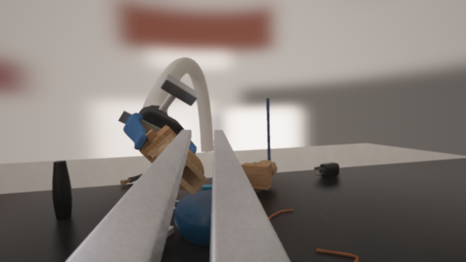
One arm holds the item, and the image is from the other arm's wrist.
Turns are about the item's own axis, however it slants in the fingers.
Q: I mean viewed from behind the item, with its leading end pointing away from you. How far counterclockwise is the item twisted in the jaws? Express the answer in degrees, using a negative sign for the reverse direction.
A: +20
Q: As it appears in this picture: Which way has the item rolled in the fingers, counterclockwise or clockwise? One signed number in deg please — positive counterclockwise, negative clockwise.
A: -20
